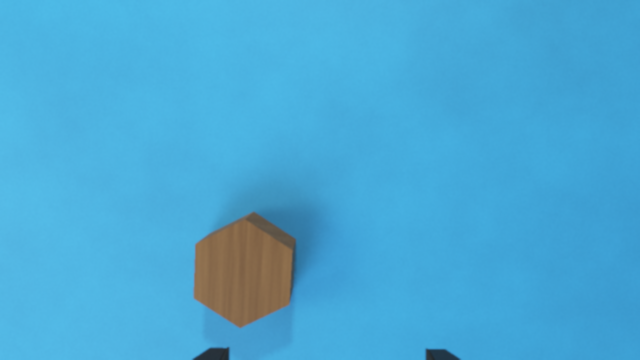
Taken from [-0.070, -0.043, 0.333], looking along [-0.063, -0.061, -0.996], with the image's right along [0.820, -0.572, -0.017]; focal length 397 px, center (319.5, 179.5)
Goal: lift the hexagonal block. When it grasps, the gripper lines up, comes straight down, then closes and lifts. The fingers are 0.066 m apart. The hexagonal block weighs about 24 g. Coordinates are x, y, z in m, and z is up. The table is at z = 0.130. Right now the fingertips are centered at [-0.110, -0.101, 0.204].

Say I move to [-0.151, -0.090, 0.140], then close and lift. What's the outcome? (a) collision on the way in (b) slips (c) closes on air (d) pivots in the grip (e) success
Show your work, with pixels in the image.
Open fingertips: [182, 314] and [313, 314]
Their height above the table: 0.010 m
Way in: clear.
The fingers overlap it by 0.012 m from their tips.
They meet a corner or a slope.
That's too steep for friction to hold.
Answer: b
